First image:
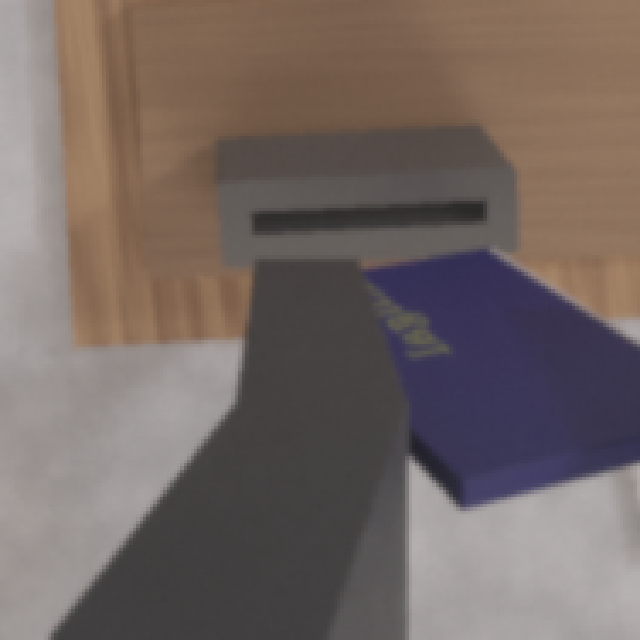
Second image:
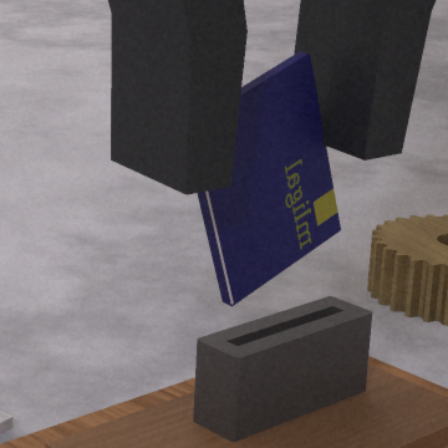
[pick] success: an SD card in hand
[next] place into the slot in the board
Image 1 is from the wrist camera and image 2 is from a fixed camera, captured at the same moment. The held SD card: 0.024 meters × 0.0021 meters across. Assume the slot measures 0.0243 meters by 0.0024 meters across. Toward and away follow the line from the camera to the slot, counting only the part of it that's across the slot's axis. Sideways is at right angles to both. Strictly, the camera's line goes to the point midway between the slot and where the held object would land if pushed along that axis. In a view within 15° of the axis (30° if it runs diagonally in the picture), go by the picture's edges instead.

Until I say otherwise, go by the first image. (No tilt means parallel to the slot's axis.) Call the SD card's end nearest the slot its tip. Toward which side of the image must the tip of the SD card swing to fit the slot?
Right

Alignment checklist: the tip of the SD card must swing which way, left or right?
right

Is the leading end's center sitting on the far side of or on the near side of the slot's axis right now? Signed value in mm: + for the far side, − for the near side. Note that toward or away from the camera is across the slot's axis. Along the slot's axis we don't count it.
1.6

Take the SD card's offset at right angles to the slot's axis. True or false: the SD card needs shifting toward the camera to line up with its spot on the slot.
True

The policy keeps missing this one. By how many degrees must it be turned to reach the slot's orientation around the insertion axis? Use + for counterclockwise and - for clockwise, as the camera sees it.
3°

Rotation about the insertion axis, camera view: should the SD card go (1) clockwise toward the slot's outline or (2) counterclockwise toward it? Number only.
2

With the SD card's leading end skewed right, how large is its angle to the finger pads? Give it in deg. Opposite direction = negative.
-21

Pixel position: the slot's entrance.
(369, 217)

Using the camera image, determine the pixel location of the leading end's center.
(382, 275)

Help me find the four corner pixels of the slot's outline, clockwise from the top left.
(250, 212), (486, 199), (487, 223), (251, 235)

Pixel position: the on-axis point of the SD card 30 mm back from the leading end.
(593, 443)

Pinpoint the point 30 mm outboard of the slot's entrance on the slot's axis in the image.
(429, 374)

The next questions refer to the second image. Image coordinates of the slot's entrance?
(286, 325)

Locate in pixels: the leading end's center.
(283, 266)

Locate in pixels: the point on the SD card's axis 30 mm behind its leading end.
(249, 99)

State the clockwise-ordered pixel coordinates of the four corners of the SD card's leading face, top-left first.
(222, 303), (331, 227), (341, 231), (232, 307)

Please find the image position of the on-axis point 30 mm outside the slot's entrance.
(299, 140)

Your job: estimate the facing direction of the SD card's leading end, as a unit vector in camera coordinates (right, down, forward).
[0.27, 0.84, 0.48]

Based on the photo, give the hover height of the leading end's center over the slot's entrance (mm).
9.2 mm

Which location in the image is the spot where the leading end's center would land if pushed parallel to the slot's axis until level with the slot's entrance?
(279, 321)

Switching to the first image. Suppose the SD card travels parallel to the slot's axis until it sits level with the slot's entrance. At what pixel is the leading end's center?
(367, 235)

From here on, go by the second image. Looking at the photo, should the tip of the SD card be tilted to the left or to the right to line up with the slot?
To the left.
